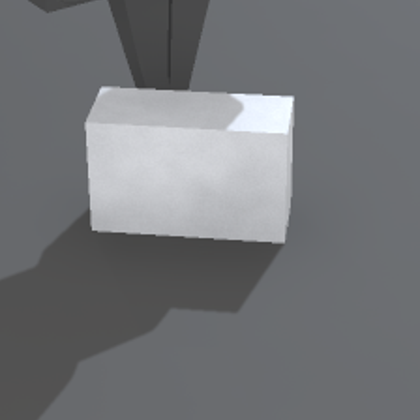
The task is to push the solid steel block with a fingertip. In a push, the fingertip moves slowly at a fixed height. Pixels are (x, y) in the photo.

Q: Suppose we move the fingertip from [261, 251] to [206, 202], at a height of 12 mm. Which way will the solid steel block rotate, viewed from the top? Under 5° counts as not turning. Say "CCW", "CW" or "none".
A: CCW
